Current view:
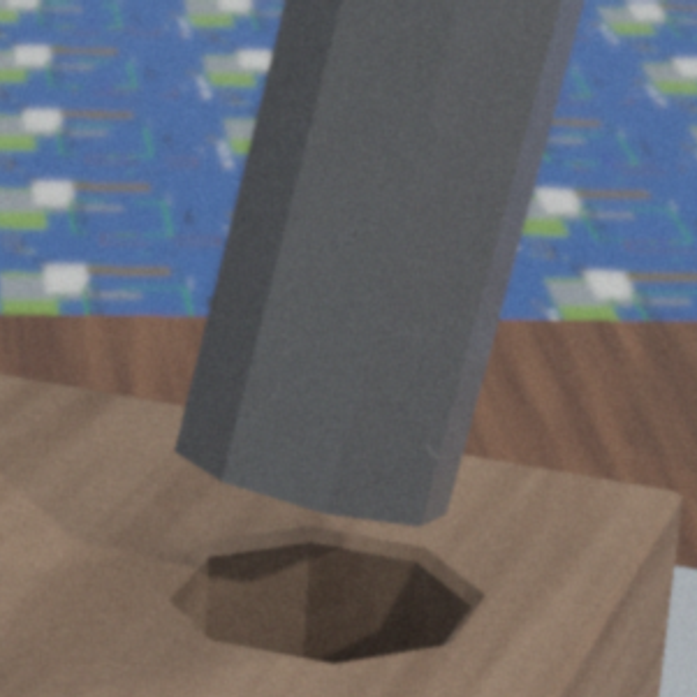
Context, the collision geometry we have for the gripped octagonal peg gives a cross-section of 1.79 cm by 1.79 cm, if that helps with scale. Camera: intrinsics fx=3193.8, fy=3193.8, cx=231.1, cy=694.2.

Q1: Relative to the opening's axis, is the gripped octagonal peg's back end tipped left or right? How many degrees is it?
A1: right, 11°
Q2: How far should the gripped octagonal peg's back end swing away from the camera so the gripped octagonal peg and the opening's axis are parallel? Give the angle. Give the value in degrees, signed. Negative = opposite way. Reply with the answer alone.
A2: -12
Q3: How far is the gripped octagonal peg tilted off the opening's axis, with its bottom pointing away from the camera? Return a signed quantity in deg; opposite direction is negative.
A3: -12
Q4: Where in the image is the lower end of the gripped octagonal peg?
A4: (311, 482)
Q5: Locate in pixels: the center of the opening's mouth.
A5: (321, 591)
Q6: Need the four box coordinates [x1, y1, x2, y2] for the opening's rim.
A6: [176, 533, 467, 655]
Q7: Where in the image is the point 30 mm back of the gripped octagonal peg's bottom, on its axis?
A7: (422, 50)
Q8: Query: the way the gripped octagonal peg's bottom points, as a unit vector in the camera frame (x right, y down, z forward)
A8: [-0.24, 0.94, 0.25]
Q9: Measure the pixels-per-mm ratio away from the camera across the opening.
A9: 6.0
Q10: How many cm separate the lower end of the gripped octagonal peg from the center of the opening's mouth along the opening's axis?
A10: 0.8 cm
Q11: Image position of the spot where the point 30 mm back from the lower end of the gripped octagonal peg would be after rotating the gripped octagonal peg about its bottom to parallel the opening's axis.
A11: (337, 51)
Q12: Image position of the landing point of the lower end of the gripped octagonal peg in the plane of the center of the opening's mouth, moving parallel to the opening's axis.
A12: (304, 588)
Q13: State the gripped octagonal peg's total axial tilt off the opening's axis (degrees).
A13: 16°
